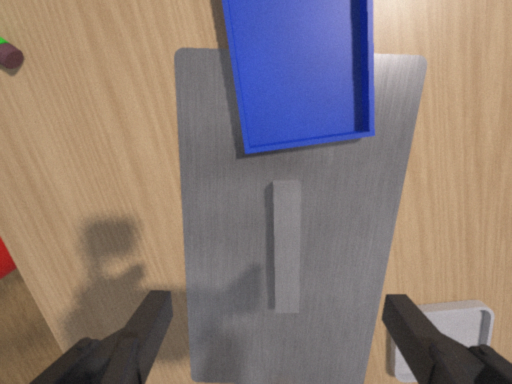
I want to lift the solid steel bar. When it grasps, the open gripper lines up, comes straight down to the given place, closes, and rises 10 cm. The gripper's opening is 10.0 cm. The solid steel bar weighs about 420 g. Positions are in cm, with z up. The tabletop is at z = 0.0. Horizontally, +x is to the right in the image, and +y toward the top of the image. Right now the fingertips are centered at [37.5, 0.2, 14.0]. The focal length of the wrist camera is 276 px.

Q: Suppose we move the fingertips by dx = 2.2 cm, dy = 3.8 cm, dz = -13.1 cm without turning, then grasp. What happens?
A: The fingers miss it, and close on air.

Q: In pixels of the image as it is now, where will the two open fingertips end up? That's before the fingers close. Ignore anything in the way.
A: [237, 166] and [350, 168]

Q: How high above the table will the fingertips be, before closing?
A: 0.9 cm
